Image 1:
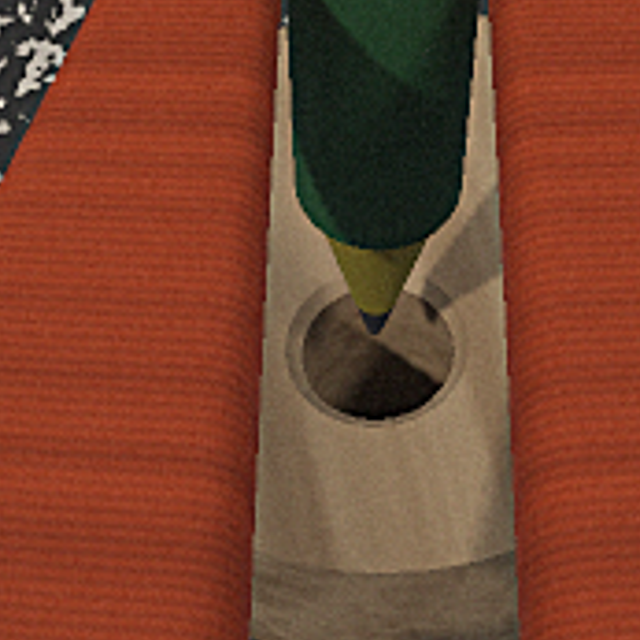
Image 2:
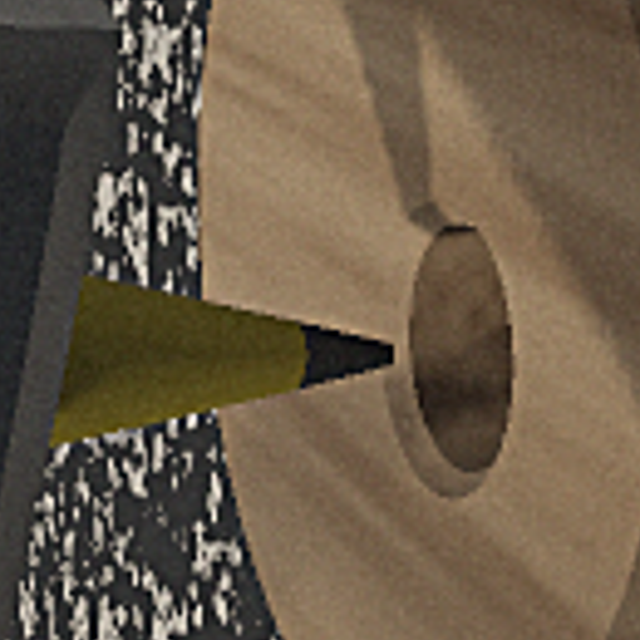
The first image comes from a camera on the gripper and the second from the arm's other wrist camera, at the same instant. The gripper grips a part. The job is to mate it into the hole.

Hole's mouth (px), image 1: [376, 345]
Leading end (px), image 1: [374, 328]
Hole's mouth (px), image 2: [442, 350]
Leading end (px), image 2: [389, 354]
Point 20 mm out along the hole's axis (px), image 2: [97, 379]
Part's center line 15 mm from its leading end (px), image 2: [131, 356]
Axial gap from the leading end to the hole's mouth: 3 mm
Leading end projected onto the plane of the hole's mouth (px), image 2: [443, 349]
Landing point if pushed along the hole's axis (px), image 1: [377, 345]

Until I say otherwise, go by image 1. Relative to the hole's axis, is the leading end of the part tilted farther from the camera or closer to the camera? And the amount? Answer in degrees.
Farther, 1 deg

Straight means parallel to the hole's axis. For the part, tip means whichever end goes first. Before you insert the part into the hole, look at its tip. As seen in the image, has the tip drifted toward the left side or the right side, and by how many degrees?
The left side, 4 degrees

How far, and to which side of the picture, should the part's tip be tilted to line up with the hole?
4° to the right
